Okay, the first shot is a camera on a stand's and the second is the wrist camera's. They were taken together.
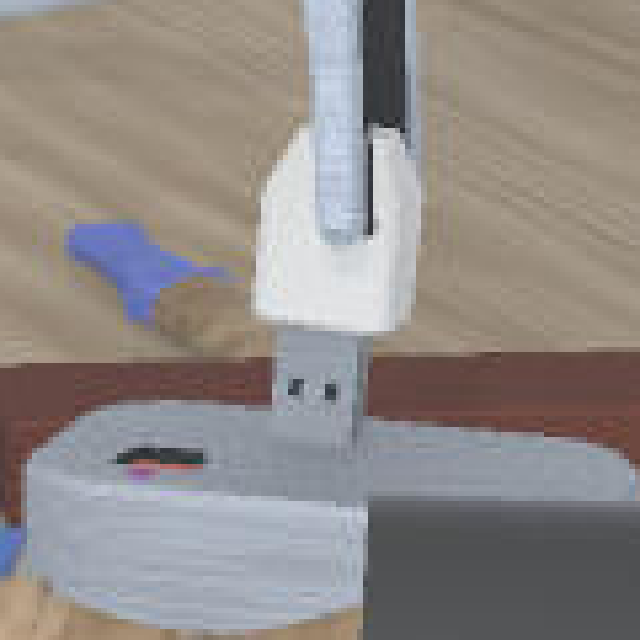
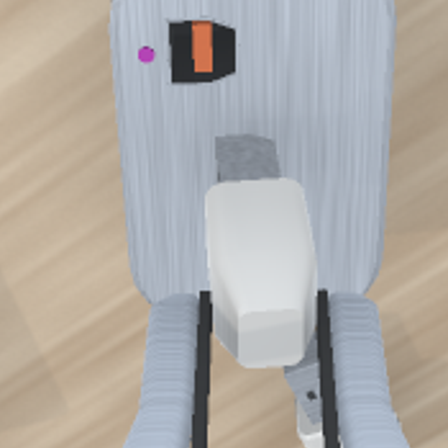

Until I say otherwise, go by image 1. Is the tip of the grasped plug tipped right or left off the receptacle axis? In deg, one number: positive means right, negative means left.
-4
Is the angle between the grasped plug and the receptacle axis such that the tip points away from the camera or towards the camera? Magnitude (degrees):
2 deg towards
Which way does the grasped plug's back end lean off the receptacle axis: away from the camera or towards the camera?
away
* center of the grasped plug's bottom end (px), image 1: (318, 440)
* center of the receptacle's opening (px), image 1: (163, 458)
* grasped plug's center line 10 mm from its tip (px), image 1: (328, 339)
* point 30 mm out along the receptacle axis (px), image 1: (169, 154)
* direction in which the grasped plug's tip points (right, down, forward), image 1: [-0.07, 0.97, 0.25]
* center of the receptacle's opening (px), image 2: (202, 52)
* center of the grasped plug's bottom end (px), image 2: (245, 159)
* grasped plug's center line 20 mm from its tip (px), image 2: (260, 270)
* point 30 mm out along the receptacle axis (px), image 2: (206, 204)
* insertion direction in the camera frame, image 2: [-0.04, -0.57, 0.82]
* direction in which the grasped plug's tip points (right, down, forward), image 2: [-0.09, -0.61, 0.78]
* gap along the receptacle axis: 2.1 mm
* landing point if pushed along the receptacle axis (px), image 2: (244, 149)
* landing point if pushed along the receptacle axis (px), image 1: (317, 460)
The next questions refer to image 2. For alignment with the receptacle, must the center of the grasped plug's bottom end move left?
yes
